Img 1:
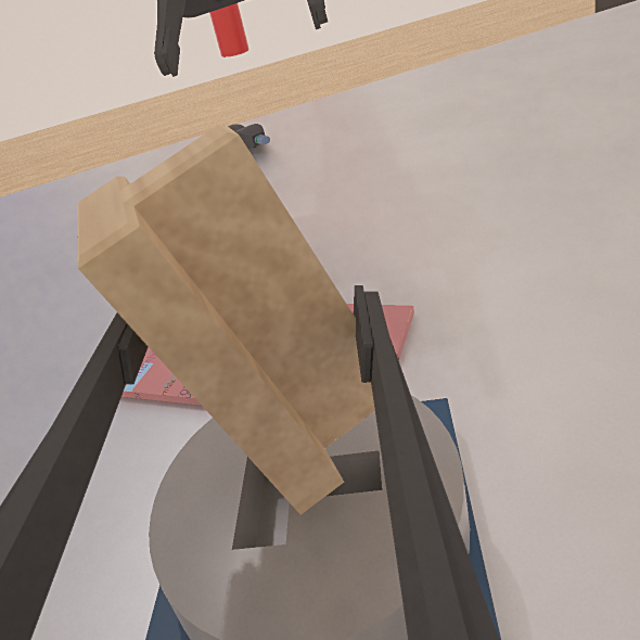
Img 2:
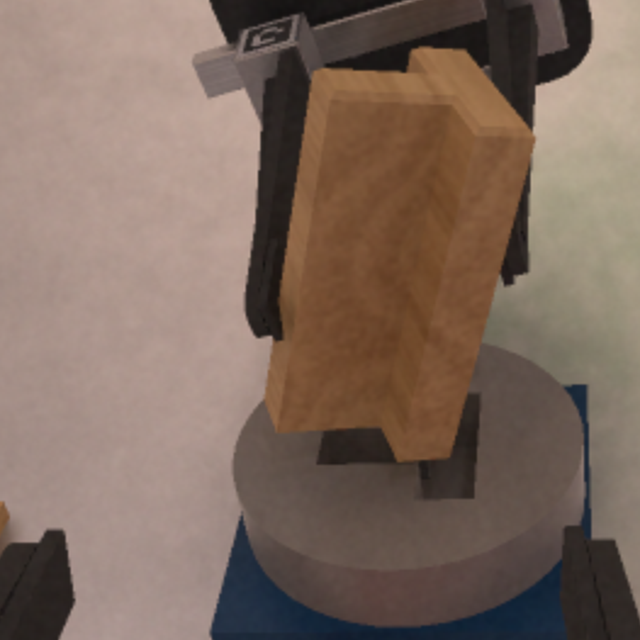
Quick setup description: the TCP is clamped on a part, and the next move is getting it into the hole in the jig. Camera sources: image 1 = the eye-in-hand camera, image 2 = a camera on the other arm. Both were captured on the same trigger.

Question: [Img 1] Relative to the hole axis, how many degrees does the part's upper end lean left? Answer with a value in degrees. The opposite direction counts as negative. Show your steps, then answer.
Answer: Tip at [337, 423]
50 mm back along its center line: [223, 270]
If it were straight, that would be at [290, 242]
The difference has a component of 72.8 px left
At about 5.06 px/mm, that's 72.8 / 5.06 = 14.4 mm
Its upper end leans asin(14.4 / 50) = 17° that way, so its tip points right
Answer: 17
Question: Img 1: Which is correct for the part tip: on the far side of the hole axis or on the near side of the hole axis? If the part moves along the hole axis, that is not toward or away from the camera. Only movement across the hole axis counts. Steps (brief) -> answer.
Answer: Img 1: tip at [337, 423], hole at [310, 477]
Img 2: tip at [347, 415], hole at [398, 445]
Let g be the gap along the axis, d the offset away from img 1's camera, and s the offset to the right in img 1
s ≈ 9.7 mm
In img 1 it looks 9.4 mm out along the axis: 0.67 g + 0.75 d - 0.03 s = 9.4
In img 2 it looks 7.5 mm out along the axis: 0.76 g - 0.65 d - 0.03 s = 7.5
Solving: g = 12.1 mm, d = 2.1 mm
Answer: far side
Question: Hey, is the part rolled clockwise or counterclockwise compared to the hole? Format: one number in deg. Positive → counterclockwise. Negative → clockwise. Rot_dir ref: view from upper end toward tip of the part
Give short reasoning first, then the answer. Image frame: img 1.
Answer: Across its tip, its midline runs from [284, 463] to [389, 384]
Matched to the hole, that would run from [280, 443] to [397, 402]
So it's rolled about 24° counterclockwise
Answer: 24
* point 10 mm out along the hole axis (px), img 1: [301, 448]
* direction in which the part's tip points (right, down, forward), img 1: [0.47, 0.74, 0.48]
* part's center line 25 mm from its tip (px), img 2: [367, 316]
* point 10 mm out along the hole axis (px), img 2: [393, 409]
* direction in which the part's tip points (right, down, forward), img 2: [-0.20, 0.76, 0.61]
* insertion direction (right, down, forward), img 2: [0.08, 0.75, 0.66]
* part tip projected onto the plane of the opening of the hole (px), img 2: [355, 459]
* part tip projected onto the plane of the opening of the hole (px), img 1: [346, 458]
